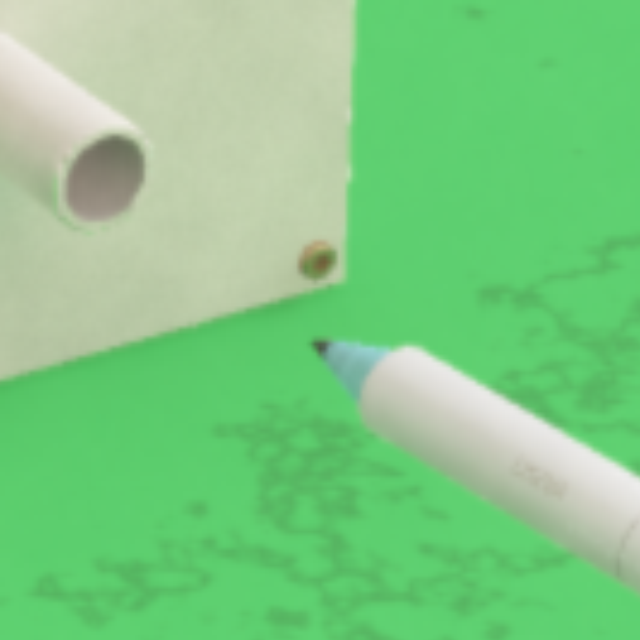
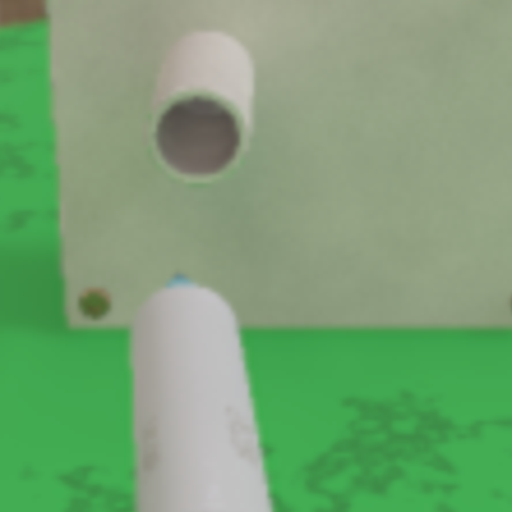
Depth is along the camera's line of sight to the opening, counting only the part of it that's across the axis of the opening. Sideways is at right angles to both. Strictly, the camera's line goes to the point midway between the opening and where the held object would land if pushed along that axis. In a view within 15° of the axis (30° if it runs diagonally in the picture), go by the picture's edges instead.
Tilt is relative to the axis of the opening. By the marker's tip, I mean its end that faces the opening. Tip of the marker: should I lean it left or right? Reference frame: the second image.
Right.
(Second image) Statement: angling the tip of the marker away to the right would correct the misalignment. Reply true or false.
true
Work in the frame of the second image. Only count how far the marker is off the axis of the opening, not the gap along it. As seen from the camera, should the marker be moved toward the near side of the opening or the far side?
near
